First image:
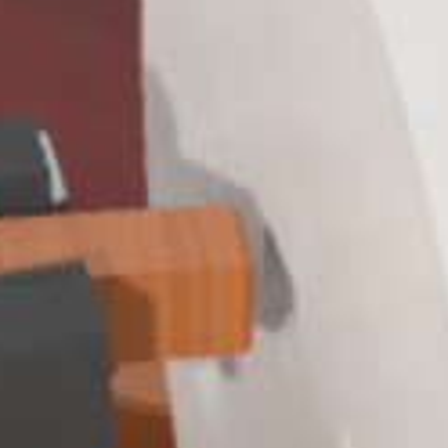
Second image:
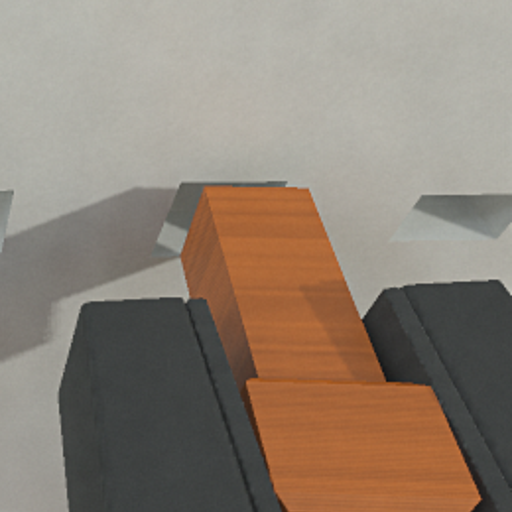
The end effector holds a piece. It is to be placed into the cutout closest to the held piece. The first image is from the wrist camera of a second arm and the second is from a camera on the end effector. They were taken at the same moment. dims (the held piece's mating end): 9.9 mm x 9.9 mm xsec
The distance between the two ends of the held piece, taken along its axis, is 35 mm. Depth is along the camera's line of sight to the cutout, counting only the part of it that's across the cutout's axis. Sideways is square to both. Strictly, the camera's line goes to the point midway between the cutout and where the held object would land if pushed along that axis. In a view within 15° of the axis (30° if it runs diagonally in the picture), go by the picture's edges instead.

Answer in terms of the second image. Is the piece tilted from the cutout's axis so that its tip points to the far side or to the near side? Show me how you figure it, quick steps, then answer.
Tip at [239, 218]
30 mm back along its center line: [322, 485]
If it were straight, that would be at [360, 486]
The difference has a component of 9.7 px to the near side
At about 5.14 px/mm, that's 9.7 / 5.14 = 1.9 mm
Its tail end leans asin(1.9 / 30) = 4° that way, so its tip points to the far side
=> Far side
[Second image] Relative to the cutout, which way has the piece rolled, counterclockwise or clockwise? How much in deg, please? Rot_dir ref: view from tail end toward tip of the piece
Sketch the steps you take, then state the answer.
Across its tip, its midline runs from [197, 217] to [282, 219]
Matched to the cutout, that would run from [197, 215] to [281, 221]
So it's rolled about 4° counterclockwise
=> Counterclockwise, 4°
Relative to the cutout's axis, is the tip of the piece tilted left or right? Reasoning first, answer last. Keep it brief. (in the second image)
Tip at [239, 218]
30 mm back along its center line: [322, 485]
If it were straight, that would be at [360, 486]
The difference has a component of 34.1 px left
At about 13.82 px/mm, that's 34.1 / 13.82 = 2.5 mm
Its tail end leans asin(2.5 / 30) = 5° that way, so its tip points right
=> Right
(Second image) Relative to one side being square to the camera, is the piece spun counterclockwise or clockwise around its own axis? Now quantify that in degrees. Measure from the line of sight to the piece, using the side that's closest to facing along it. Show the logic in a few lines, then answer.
Across its tip, its midline runs from [197, 217] to [282, 219]
Square to the camera, that would run from [196, 231] to [284, 205]
So it's rolled about 27° clockwise
=> Clockwise, 27°
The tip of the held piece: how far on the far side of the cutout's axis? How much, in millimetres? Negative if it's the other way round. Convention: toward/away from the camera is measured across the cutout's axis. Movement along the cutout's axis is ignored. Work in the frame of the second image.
-2.8
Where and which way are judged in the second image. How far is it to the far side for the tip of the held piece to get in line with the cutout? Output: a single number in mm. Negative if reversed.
2.8
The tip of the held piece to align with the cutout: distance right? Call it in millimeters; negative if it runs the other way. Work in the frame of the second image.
-2.2
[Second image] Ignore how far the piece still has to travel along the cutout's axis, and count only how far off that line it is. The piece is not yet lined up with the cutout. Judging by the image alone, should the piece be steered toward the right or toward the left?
Toward the left
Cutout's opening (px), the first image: [279, 301]
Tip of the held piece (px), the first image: [246, 277]
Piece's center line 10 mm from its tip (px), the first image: [138, 285]
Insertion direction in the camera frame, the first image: [0.98, -0.11, 0.19]
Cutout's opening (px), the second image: [216, 220]
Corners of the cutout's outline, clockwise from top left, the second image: [180, 182], [287, 181], [247, 255], [150, 256]
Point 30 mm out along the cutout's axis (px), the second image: [322, 471]
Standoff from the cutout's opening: 3.2 mm
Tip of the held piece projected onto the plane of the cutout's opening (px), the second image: [229, 196]
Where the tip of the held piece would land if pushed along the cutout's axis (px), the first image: [280, 272]
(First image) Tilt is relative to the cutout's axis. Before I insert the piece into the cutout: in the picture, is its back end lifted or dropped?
Lifted
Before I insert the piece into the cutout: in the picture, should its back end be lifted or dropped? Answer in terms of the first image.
Dropped
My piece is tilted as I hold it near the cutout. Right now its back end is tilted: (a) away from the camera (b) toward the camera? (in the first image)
a
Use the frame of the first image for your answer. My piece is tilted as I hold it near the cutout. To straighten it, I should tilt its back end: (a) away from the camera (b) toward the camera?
b
